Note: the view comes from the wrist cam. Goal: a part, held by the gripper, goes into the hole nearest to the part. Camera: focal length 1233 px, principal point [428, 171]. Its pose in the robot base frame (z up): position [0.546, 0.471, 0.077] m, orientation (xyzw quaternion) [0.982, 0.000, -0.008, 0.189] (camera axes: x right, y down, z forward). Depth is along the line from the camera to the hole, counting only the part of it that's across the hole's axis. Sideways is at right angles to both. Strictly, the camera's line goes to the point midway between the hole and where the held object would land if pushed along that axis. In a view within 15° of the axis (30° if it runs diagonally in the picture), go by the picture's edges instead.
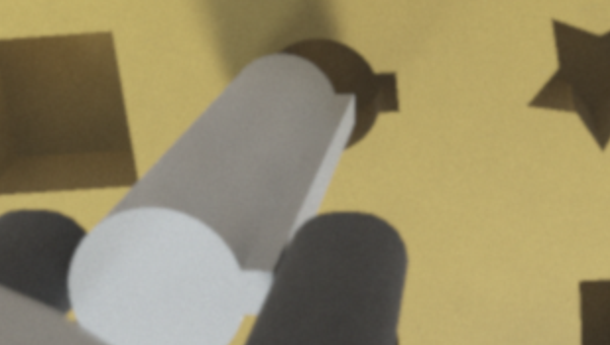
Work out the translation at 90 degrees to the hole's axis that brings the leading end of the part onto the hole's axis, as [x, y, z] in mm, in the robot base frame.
[5.7, 0.4, 0.0]

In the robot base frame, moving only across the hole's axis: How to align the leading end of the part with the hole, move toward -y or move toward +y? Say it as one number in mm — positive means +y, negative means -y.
+0.4

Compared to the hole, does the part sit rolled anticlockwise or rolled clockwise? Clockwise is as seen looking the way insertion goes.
clockwise

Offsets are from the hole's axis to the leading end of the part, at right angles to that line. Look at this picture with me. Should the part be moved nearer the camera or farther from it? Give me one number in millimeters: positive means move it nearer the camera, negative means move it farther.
+2.4 mm

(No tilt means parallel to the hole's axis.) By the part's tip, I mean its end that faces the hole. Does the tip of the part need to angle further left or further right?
Further left

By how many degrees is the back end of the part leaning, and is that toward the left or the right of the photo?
3.4°, toward the left.

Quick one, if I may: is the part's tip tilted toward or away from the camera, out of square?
Away

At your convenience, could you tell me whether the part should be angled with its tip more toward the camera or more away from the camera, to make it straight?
Toward

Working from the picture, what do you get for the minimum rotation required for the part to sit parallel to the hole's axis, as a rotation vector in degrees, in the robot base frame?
[6, 1, 0]

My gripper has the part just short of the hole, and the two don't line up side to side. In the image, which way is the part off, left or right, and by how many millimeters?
Left, 5.2 mm

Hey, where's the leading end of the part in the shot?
[282, 107]

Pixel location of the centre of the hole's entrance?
[320, 97]

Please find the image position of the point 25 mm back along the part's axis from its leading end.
[255, 148]

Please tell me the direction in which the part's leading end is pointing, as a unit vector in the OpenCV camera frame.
[0.04, -0.28, 0.96]

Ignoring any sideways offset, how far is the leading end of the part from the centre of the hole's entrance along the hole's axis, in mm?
4.1 mm

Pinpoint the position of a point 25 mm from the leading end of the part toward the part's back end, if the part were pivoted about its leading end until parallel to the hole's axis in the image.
[260, 165]

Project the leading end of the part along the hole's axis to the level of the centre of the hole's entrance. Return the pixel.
[285, 99]
